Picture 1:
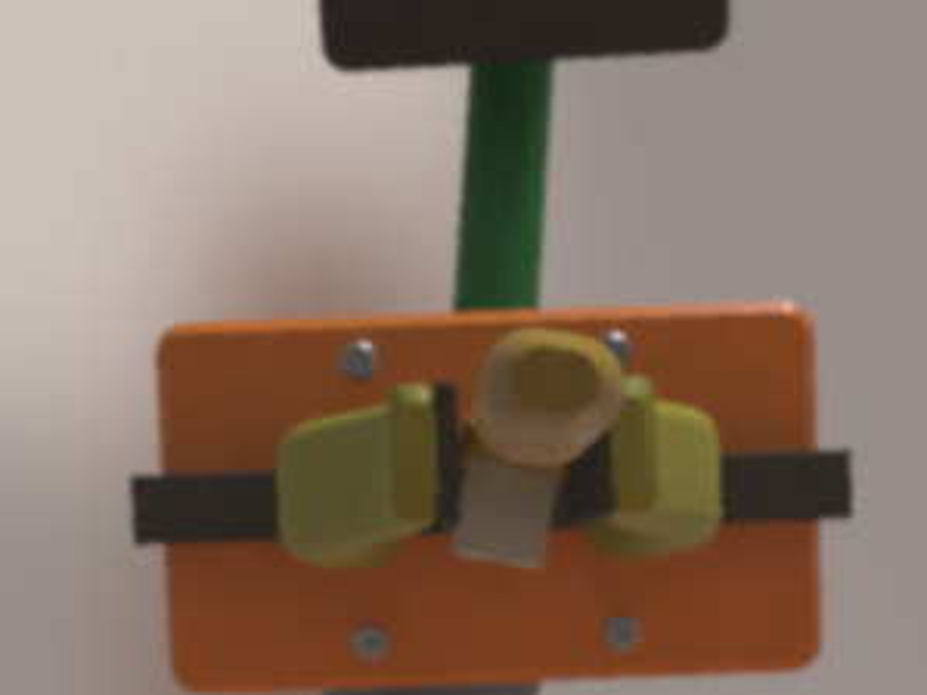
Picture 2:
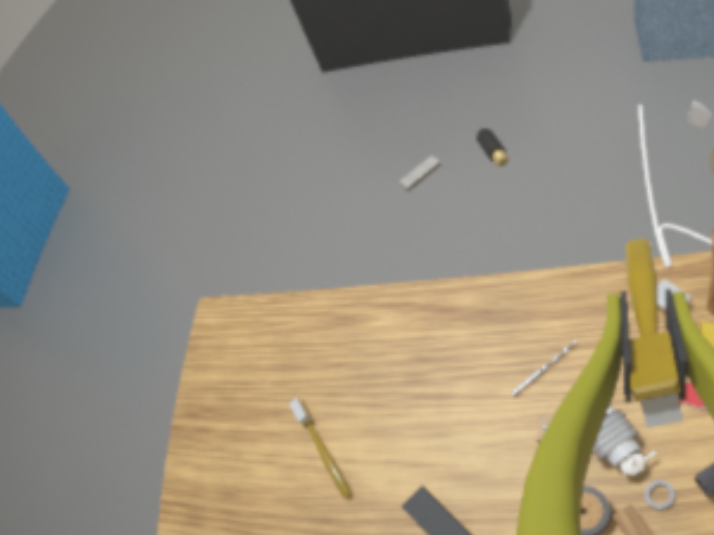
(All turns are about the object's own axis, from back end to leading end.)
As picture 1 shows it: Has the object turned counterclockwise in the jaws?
no
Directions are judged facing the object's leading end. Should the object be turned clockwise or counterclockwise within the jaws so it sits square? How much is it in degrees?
12.0° counterclockwise
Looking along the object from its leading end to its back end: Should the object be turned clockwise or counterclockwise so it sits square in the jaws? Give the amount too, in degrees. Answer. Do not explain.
12.0° counterclockwise
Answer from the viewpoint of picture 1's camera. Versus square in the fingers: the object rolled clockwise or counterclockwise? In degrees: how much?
12.0° clockwise
